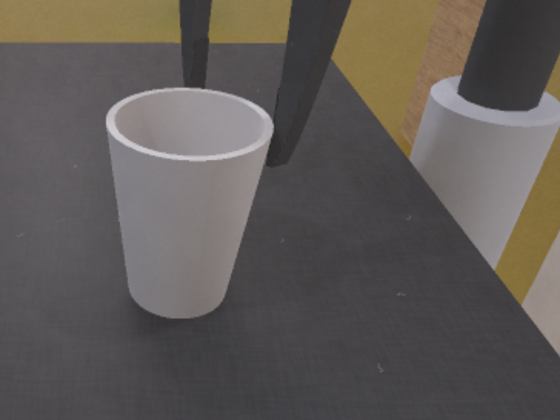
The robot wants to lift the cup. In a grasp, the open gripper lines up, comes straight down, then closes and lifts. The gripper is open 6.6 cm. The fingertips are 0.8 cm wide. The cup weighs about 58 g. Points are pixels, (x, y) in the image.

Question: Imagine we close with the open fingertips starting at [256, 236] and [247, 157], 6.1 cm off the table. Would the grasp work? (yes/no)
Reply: no
